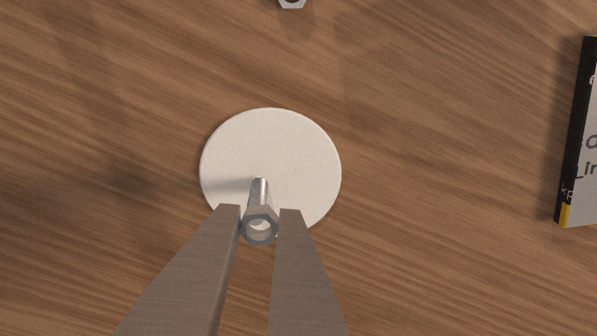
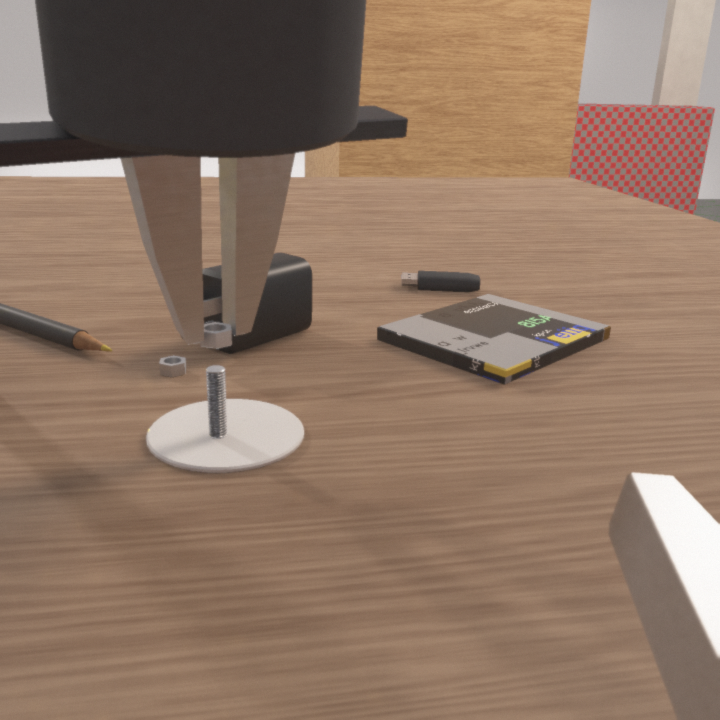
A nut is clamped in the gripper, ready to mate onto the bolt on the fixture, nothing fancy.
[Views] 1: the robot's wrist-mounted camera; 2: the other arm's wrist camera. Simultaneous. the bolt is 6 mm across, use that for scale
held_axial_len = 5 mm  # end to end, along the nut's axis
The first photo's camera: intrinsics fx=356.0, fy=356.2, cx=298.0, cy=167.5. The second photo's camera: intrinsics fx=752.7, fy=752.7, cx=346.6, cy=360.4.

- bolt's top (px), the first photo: (254, 217)
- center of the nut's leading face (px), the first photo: (260, 219)
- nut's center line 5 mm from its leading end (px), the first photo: (258, 229)
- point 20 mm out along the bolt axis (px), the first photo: (248, 260)
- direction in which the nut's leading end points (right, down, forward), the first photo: [-0.03, -0.40, 0.92]
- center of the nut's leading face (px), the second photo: (216, 343)
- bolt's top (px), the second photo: (215, 368)
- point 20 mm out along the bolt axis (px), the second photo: (213, 307)
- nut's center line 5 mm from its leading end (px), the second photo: (215, 327)
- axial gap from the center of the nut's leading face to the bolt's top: 7 mm
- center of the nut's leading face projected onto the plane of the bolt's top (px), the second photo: (216, 363)
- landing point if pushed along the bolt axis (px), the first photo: (261, 207)

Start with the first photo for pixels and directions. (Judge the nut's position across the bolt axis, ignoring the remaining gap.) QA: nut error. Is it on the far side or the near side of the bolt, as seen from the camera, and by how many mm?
Near side, 4 mm

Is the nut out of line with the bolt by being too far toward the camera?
Yes

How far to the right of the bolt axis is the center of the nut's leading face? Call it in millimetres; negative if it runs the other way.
2

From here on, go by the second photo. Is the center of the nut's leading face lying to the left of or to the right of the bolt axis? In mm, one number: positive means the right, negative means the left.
0
